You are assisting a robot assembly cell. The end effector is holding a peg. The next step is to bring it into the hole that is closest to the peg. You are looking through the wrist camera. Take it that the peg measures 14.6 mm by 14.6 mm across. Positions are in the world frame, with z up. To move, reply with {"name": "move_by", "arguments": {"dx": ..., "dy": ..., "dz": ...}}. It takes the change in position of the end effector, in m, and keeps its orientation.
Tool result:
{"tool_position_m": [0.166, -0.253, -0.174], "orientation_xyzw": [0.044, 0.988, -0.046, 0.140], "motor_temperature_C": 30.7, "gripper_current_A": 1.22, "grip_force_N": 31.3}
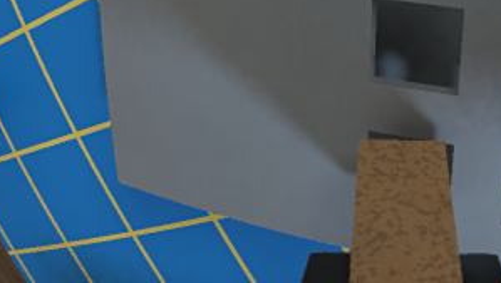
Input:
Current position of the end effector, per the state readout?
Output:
[0.166, -0.253, -0.174]
